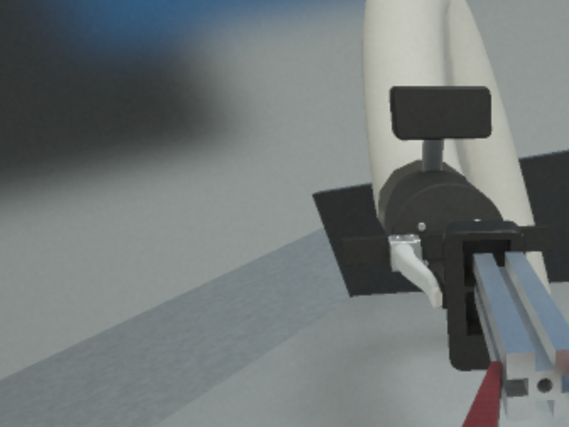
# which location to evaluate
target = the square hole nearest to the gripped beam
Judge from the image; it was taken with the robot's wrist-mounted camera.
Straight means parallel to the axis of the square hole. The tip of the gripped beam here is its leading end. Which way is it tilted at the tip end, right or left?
left
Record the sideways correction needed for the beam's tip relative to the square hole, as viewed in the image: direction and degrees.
Right, 4°
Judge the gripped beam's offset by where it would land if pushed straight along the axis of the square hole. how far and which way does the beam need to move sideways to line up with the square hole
3.6 mm left
